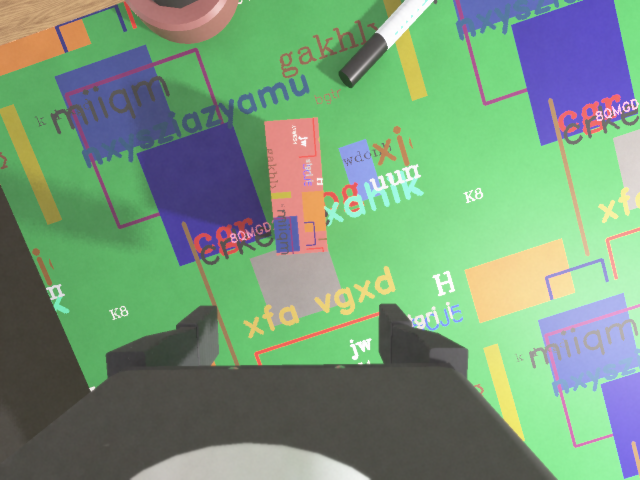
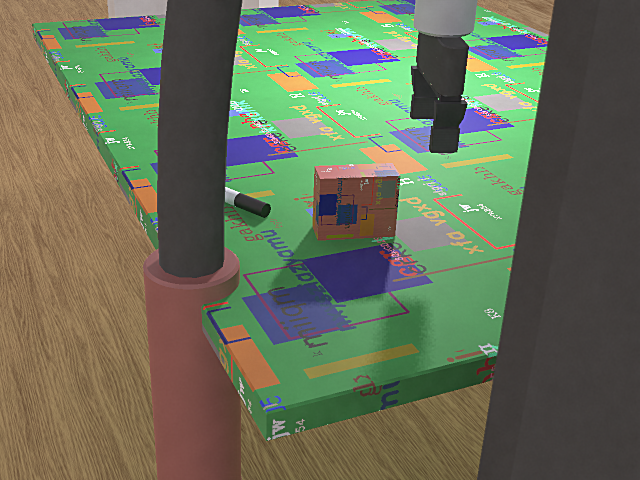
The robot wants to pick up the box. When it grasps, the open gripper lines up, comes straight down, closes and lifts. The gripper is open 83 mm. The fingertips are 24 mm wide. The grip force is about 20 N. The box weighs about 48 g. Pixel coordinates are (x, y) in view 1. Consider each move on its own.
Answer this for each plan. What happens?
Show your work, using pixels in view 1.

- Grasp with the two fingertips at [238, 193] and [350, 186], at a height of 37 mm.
Way in: clear.
The fingers overlap it by 33 mm from their tips.
Width at the pads: 32 mm
Once gripped, the pads press on it head-on.
Weight: about 48 g
Center of mass: [300, 191], 2 mm horizontally from the middle of where it's gripped
The pads can hold that.
Answer: It's held firmly, and lifts cleanly.

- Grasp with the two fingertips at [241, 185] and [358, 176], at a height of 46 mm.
Way in: clear.
The fingers overlap it by 25 mm from their tips.
Width at the pads: 32 mm
Once gripped, the pads press on it head-on.
Weight: about 48 g
Center of mass: [300, 191], 7 mm horizontally from the middle of where it's gripped
The pads can hold that.
Answer: It's held firmly, and lifts cleanly.
